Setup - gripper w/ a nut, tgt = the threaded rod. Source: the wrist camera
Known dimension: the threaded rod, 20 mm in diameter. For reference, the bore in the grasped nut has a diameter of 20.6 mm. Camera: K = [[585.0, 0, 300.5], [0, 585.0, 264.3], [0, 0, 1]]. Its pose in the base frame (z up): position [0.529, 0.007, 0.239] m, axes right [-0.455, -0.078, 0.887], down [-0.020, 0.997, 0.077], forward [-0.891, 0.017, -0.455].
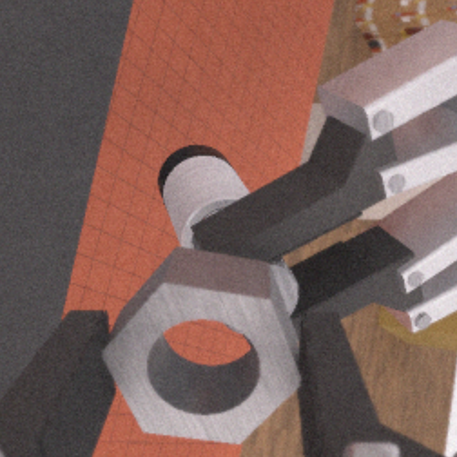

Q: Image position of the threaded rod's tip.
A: (260, 302)
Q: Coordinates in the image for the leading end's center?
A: (211, 323)
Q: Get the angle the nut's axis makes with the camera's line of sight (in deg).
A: 29
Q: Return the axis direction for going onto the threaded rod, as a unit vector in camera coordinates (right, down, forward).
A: [-0.34, -0.49, 0.80]
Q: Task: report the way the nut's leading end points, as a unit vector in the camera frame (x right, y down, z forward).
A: [-0.06, -0.40, 0.92]
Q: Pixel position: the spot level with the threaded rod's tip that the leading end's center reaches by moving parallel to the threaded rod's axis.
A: (204, 305)
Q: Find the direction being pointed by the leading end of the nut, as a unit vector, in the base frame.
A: [-0.78, -0.38, -0.50]
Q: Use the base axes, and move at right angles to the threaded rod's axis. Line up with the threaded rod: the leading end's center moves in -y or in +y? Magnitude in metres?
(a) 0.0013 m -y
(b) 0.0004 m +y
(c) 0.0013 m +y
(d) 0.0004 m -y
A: a
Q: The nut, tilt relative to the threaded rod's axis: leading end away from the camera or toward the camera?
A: away
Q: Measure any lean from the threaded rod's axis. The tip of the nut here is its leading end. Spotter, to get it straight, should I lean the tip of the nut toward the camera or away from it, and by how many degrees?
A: Toward the camera, 13°
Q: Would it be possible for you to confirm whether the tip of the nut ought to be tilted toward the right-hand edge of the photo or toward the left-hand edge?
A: It ought to be tilted toward the left-hand edge.
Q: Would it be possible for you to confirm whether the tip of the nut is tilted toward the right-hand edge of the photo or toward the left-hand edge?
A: It is tilted toward the right-hand edge.
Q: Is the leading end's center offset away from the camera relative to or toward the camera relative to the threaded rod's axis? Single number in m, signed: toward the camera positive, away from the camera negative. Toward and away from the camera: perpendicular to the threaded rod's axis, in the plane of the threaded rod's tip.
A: +0.0055
